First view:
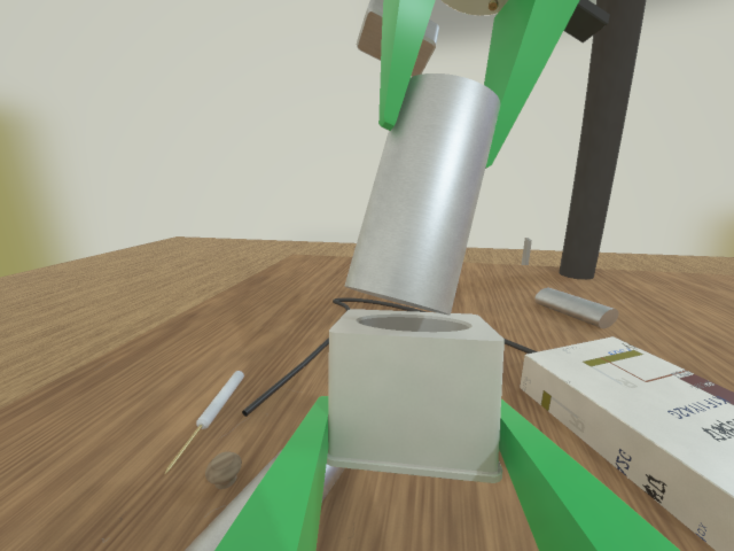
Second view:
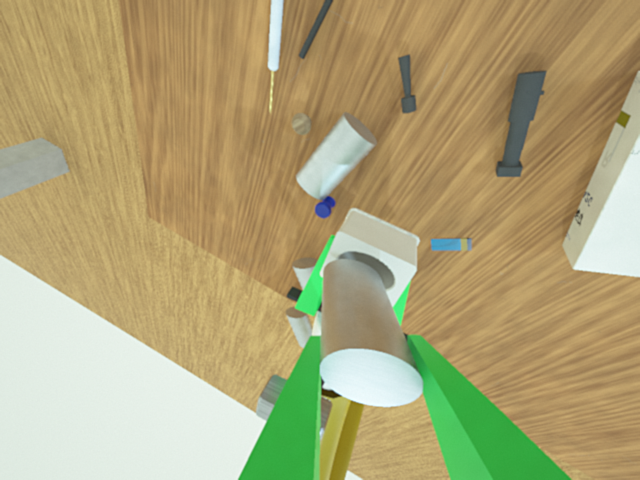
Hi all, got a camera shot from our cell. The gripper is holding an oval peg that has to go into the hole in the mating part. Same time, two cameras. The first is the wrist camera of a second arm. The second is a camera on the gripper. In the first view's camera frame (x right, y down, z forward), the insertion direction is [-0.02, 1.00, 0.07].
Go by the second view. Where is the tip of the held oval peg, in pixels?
(352, 277)
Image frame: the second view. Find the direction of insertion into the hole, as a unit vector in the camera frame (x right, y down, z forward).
[0.31, -0.41, 0.86]
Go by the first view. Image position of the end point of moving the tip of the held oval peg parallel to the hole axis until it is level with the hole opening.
(395, 323)
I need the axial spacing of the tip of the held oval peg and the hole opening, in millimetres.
8.6 mm
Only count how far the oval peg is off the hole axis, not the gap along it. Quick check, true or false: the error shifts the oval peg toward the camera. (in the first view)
True
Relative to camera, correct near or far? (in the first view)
Far
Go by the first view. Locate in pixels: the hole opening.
(412, 322)
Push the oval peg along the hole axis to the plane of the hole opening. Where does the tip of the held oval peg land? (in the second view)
(355, 271)
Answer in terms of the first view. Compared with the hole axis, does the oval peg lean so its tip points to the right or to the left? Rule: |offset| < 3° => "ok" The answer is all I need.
left
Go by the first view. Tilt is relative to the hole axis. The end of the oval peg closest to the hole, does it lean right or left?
It leans left.
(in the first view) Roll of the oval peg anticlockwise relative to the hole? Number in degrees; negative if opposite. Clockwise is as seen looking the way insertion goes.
2.2
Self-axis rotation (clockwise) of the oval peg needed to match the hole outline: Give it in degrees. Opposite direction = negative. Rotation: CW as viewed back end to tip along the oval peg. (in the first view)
2.2
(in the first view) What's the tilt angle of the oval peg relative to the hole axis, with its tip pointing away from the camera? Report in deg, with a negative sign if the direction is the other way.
-13.1
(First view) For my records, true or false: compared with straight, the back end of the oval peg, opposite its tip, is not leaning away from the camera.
False
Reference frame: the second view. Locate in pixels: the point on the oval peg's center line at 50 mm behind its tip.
(361, 322)
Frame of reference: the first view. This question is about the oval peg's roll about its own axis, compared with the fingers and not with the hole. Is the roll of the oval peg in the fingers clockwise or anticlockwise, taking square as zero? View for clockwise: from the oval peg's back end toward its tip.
clockwise
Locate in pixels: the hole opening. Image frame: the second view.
(365, 271)
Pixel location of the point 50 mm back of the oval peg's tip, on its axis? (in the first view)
(428, 178)
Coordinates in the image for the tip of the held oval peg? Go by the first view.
(396, 300)
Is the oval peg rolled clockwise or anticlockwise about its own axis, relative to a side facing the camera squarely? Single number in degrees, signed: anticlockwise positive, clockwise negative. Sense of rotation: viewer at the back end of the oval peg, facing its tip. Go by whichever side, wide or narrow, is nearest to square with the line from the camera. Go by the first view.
1.4
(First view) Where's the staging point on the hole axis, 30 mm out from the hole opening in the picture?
(414, 243)
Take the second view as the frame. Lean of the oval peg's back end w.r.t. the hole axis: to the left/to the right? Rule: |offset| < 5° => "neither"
right
